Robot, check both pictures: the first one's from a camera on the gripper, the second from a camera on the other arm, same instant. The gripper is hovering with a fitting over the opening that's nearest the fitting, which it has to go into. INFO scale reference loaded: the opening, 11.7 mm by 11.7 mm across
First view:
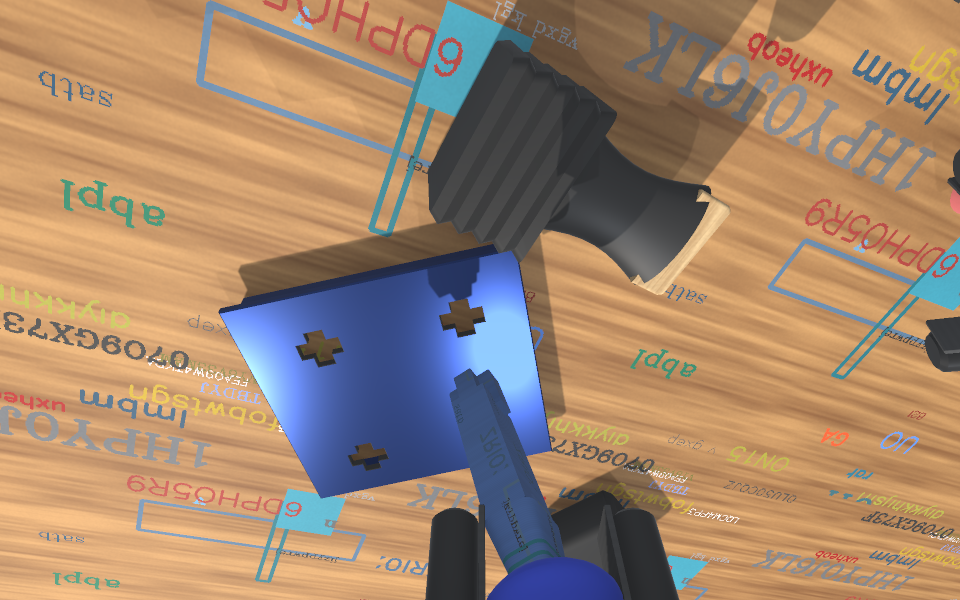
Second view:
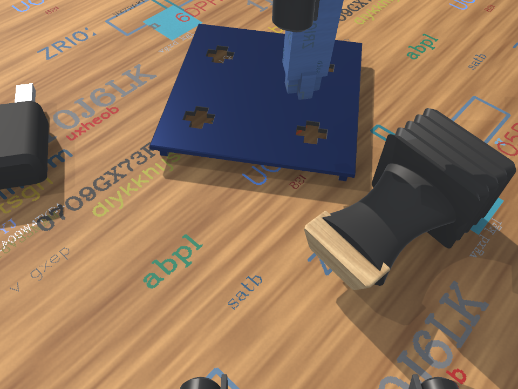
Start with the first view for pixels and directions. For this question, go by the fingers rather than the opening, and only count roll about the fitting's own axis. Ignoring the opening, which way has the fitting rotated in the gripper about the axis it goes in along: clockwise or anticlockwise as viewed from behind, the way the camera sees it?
anticlockwise
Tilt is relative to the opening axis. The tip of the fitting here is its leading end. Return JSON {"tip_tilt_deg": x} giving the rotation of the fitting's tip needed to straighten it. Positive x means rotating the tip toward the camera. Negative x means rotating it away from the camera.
{"tip_tilt_deg": 2}
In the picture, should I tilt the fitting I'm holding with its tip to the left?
No
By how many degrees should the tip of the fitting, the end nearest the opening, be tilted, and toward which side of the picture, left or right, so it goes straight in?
8° to the right
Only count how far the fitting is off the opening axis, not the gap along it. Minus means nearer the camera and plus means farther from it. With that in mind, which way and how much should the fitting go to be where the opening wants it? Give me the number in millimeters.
-5.8 mm
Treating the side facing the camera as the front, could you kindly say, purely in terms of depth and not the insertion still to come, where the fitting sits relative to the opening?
Behind it
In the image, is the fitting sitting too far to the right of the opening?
Yes
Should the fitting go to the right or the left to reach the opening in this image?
The left
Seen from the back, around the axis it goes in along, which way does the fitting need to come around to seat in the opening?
Clockwise
